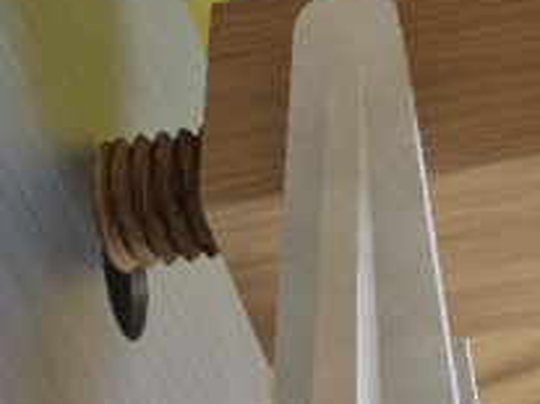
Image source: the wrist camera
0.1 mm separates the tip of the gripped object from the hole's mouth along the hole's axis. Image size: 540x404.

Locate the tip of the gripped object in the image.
(112, 206)

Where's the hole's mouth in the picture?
(126, 269)

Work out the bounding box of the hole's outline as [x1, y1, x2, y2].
[102, 198, 148, 341]

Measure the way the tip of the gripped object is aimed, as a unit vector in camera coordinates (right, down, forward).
[-0.98, 0.16, 0.12]

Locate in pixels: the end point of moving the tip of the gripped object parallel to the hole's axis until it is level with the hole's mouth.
(111, 206)

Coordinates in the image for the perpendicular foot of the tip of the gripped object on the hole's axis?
(127, 269)

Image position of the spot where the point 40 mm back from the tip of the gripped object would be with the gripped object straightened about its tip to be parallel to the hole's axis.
(449, 152)

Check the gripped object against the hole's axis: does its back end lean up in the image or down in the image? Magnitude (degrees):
0°

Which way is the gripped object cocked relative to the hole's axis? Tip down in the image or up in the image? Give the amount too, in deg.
0°

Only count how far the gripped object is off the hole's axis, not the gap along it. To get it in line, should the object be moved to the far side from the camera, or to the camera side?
To the far side from the camera, 2.4 mm.

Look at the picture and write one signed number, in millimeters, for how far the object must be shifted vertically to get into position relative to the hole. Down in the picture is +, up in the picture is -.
+7.6 mm

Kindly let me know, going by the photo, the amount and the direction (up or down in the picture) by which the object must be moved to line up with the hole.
Down, 7.6 mm
